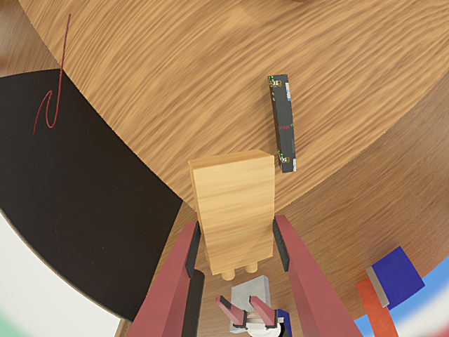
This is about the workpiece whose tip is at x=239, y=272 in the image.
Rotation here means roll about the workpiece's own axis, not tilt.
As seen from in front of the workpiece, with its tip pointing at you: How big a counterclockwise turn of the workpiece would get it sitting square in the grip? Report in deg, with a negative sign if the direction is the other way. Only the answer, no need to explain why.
19

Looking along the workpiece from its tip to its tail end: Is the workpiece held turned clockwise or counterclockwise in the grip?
Clockwise
